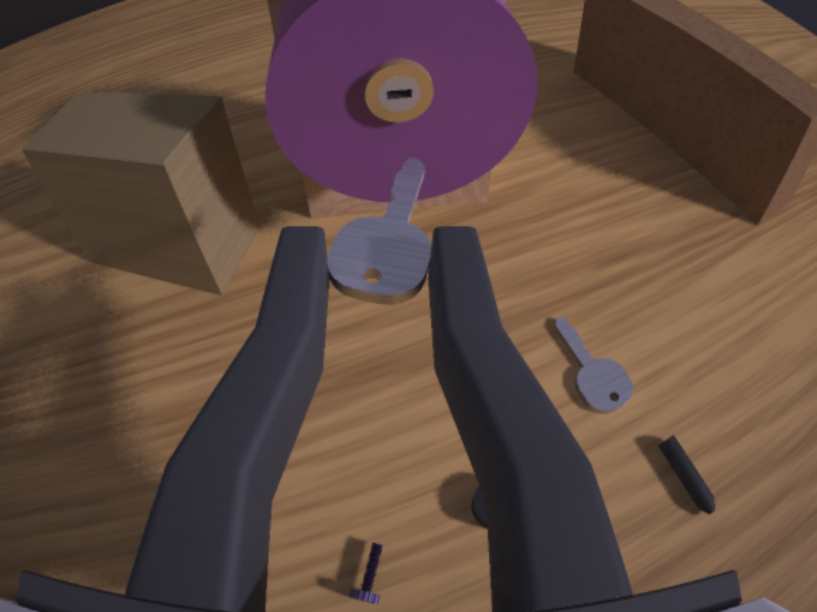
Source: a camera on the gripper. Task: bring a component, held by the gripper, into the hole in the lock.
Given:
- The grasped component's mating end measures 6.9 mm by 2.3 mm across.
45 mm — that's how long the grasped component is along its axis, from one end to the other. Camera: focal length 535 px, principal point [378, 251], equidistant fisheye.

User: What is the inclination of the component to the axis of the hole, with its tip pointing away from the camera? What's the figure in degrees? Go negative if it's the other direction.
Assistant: 4
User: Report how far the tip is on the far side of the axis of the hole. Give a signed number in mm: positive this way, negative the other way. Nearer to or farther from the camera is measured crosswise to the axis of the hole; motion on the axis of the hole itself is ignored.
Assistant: 1.9
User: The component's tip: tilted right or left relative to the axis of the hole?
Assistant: right
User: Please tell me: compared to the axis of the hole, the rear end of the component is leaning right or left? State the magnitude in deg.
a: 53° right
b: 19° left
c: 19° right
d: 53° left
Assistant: b
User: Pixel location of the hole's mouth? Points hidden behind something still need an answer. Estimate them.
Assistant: [399, 94]
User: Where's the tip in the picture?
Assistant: [414, 161]
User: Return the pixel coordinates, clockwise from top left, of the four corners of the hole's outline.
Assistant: [386, 91], [411, 88], [412, 97], [387, 99]
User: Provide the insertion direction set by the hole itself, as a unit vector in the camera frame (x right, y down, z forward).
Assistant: [-0.07, -0.75, 0.66]
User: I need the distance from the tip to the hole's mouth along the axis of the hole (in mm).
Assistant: 30.3
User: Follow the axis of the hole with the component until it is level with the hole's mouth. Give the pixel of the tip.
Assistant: [402, 98]
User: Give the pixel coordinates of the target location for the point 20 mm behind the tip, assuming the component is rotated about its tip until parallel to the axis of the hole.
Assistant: [424, 215]
